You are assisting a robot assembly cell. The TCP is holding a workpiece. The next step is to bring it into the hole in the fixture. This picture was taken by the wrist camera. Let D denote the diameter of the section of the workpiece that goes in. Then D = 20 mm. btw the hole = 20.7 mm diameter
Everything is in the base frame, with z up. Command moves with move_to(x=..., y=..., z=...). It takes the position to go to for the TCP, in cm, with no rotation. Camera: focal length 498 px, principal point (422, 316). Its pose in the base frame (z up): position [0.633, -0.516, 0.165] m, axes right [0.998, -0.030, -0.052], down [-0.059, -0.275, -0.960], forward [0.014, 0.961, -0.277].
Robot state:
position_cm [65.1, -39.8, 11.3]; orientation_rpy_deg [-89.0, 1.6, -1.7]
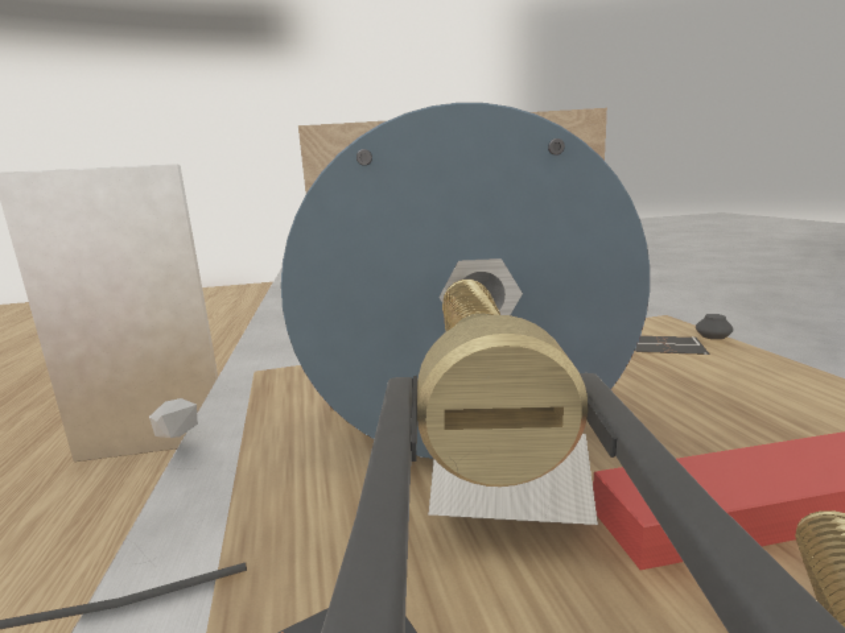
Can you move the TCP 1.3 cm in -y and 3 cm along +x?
move_to(x=68.1, y=-41.1, z=11.3)
